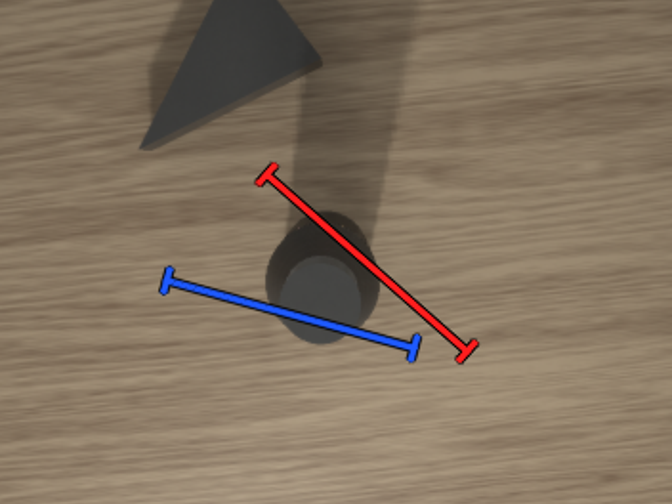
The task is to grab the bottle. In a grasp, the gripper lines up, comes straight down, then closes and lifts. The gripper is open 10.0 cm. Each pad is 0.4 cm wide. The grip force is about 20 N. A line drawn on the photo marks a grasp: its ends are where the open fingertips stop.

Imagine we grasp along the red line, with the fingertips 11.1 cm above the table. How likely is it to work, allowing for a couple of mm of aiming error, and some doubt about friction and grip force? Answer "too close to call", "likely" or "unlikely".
unlikely
